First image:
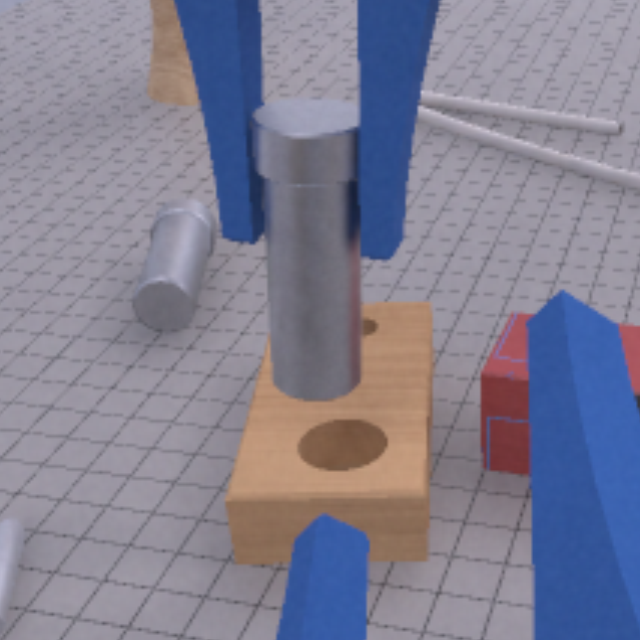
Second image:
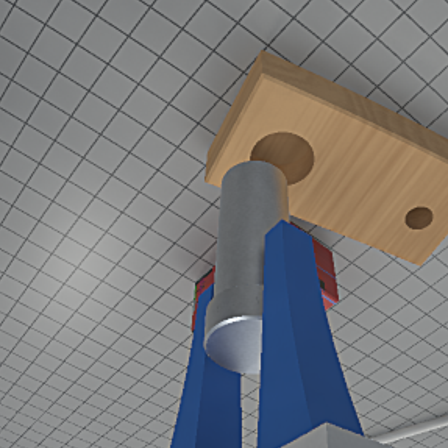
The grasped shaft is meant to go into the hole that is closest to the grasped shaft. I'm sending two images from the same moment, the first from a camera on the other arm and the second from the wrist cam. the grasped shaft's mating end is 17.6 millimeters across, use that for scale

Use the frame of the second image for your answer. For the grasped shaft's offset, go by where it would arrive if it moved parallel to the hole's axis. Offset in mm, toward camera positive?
7.1 mm
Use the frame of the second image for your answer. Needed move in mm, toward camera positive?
-7.1 mm
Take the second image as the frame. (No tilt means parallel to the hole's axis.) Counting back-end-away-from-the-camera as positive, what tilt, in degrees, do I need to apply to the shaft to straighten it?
-4 degrees
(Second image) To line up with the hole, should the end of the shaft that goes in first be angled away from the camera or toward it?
away
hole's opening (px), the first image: (342, 444)
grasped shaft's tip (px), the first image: (317, 380)
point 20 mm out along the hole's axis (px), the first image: (334, 364)
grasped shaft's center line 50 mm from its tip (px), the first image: (311, 130)
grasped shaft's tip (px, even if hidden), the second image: (254, 184)
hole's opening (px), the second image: (282, 159)
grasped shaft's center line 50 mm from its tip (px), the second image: (252, 337)
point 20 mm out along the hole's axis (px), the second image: (285, 199)
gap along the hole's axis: 22.6 mm
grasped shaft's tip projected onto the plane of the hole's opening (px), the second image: (254, 140)
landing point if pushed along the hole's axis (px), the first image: (327, 473)
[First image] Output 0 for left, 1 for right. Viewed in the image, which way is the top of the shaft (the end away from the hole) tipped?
1
